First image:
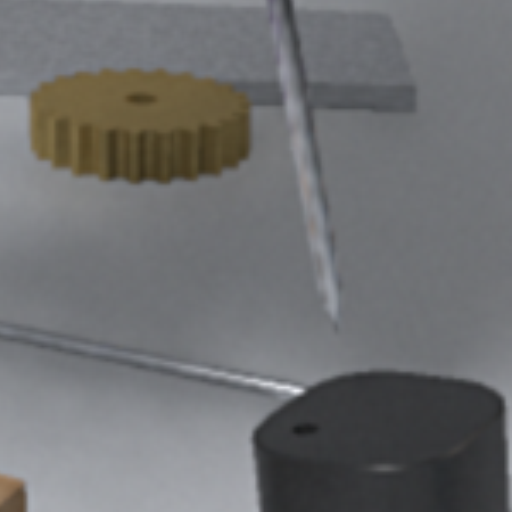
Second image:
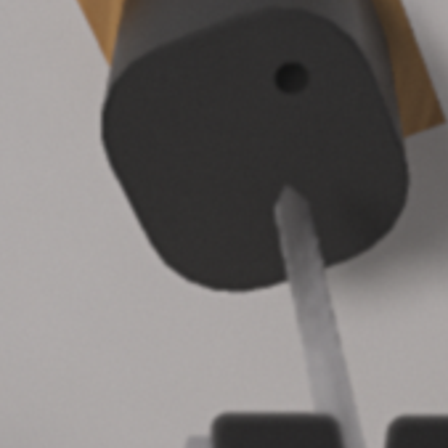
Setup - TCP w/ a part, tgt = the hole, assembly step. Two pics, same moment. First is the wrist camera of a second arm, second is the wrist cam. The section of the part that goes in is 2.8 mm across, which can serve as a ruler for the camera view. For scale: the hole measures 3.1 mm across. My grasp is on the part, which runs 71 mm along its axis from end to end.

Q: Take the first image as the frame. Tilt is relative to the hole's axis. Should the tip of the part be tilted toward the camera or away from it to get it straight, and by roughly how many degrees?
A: Away from the camera, 2°

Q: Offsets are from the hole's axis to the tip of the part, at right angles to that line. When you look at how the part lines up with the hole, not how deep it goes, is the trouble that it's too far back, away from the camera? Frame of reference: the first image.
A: Yes

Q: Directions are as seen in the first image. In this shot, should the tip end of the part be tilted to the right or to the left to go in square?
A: It should be tilted to the left.

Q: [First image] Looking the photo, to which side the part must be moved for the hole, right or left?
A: Left

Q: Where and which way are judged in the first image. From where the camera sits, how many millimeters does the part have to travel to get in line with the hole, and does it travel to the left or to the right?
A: 5 mm, to the left
